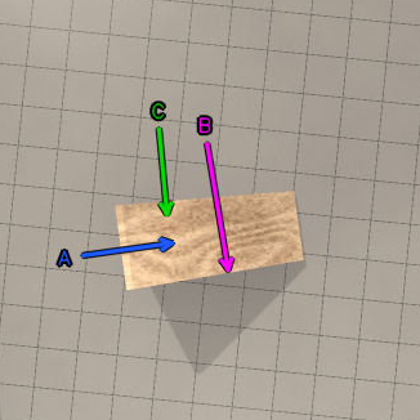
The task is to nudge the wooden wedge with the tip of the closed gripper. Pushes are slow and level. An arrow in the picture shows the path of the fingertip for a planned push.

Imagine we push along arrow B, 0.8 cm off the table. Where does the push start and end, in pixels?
From [207, 143] to [228, 269]

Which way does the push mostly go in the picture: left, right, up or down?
down

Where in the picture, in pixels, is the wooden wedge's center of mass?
[195, 239]

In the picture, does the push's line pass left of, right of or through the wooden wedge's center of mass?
Right of it

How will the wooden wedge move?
It slides, and turns clockwise by about 60° (seen from above).
